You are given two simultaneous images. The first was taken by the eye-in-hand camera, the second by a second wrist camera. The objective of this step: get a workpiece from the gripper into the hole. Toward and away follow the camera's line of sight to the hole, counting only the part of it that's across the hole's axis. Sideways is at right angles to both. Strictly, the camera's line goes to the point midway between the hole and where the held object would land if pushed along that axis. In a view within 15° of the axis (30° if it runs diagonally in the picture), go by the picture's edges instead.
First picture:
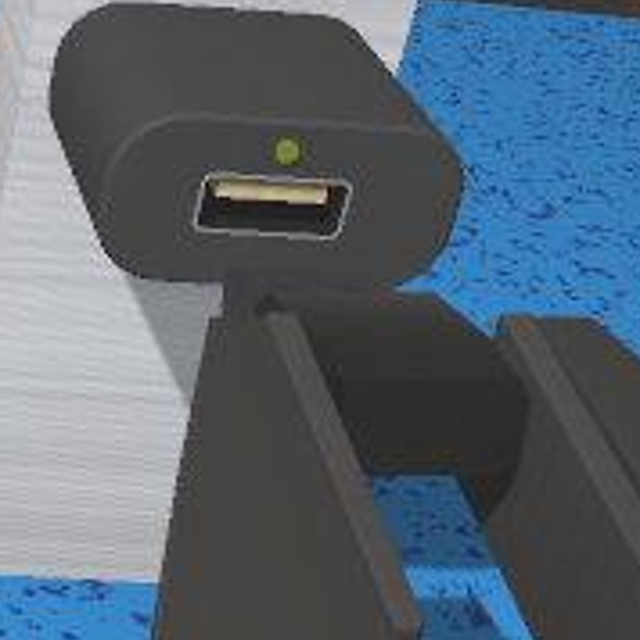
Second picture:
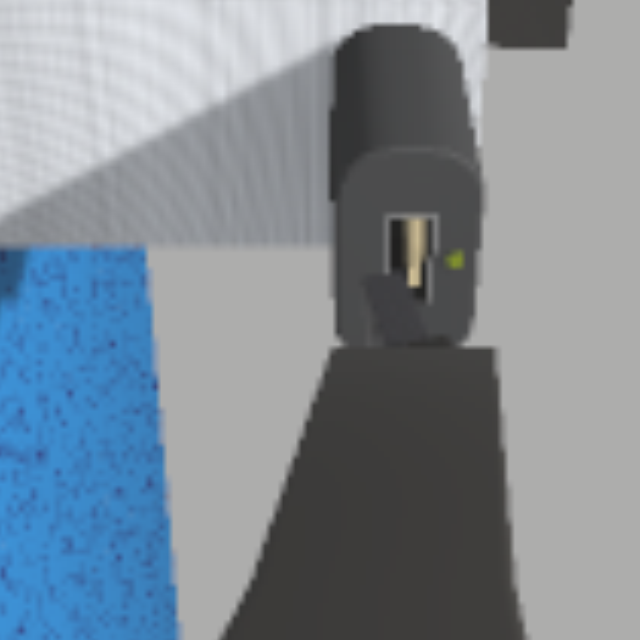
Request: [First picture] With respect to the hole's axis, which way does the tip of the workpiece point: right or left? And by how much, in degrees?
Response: left, 7°

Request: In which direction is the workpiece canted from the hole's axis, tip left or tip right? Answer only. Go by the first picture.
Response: left

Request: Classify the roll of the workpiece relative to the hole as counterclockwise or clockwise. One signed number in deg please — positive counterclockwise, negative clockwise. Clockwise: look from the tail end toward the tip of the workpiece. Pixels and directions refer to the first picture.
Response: 4

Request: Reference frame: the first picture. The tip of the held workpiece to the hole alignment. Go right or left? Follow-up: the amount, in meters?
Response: right, 0.0020 m

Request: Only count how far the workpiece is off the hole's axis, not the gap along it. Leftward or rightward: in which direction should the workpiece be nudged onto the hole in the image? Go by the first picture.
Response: Rightward

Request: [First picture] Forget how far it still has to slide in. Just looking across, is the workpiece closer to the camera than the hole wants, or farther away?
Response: farther away

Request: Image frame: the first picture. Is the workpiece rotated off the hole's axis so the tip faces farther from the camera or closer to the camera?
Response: farther
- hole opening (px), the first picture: (272, 206)
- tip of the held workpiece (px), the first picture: (293, 292)
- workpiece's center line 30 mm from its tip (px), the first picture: (430, 426)
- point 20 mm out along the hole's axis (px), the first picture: (339, 319)
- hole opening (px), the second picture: (409, 258)
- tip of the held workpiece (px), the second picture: (384, 314)
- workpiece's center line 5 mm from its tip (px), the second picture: (395, 344)
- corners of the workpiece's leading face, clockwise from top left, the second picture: (360, 276), (402, 268), (406, 350), (366, 358)
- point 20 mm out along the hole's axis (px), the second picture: (421, 379)
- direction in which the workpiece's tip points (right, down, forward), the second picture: [-0.35, -0.62, 0.71]
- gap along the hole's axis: 0.0097 m
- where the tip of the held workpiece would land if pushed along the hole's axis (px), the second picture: (380, 258)
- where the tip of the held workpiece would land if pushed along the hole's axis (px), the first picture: (263, 239)

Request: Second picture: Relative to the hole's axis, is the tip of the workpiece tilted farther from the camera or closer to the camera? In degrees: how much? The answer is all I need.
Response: closer, 1°

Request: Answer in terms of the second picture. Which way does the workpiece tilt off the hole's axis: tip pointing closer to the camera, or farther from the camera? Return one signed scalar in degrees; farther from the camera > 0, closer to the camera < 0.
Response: -1
